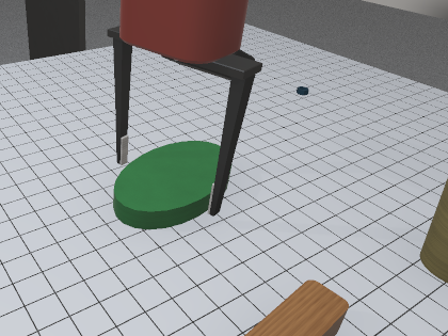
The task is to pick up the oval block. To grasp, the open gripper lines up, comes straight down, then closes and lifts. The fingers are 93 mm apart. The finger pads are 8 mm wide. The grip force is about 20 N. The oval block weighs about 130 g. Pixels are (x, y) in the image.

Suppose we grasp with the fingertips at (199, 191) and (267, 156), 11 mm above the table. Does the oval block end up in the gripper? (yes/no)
no
